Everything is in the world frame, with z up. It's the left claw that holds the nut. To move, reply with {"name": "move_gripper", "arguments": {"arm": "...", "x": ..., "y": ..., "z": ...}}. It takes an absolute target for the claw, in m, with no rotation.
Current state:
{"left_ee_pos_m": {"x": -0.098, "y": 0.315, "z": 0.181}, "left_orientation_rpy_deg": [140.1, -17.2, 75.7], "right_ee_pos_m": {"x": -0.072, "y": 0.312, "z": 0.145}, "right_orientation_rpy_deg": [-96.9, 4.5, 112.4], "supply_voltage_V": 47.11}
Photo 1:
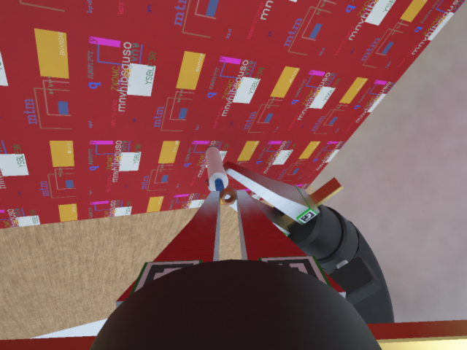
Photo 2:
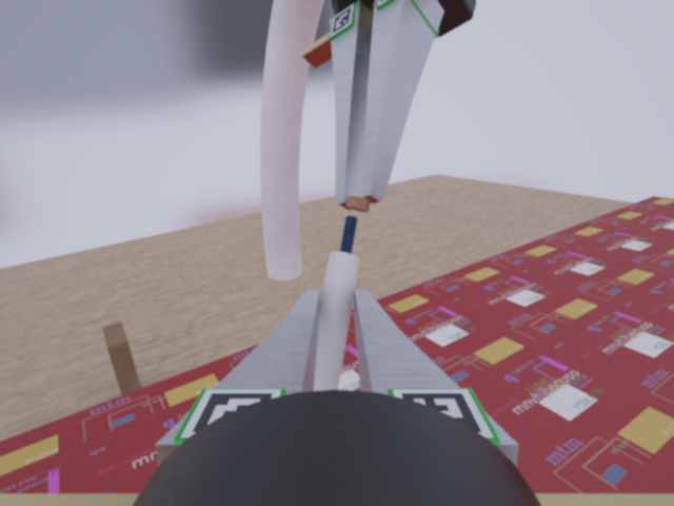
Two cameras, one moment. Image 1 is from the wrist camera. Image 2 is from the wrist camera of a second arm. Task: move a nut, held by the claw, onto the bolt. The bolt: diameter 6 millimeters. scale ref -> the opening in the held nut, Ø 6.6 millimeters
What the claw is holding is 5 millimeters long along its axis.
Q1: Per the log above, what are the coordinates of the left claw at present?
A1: {"x": -0.098, "y": 0.315, "z": 0.181}
